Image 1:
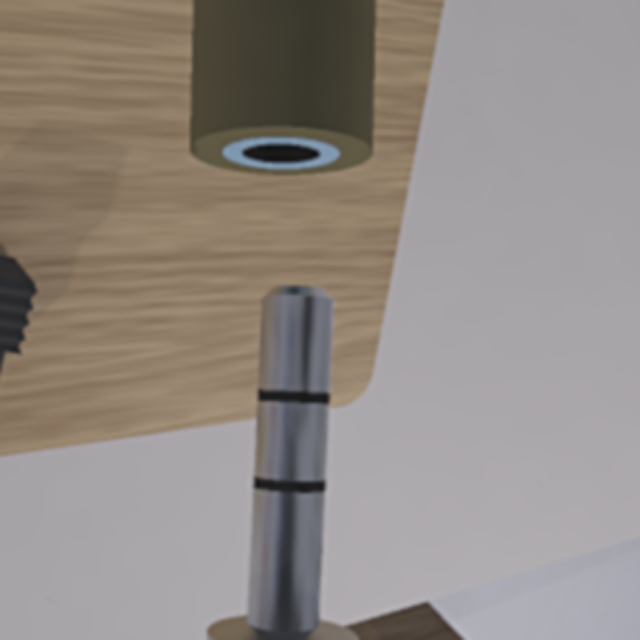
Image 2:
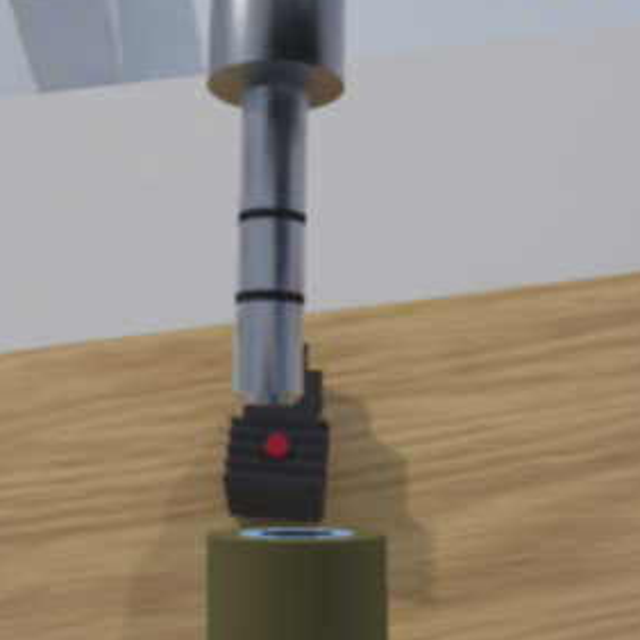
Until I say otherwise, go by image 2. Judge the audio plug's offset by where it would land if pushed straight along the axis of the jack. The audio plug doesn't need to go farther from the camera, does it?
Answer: No, it doesn't.
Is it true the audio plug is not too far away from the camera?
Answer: No
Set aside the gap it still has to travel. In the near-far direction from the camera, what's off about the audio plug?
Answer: It's too far from the camera.
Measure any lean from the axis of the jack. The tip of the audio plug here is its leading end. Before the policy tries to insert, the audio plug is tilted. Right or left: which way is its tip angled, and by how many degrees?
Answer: Left, 2 degrees
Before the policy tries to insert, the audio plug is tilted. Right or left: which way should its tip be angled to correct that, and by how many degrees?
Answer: Right, 2 degrees
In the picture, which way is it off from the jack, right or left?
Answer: left
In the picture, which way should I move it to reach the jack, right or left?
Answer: right
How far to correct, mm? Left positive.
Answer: -2.6 mm
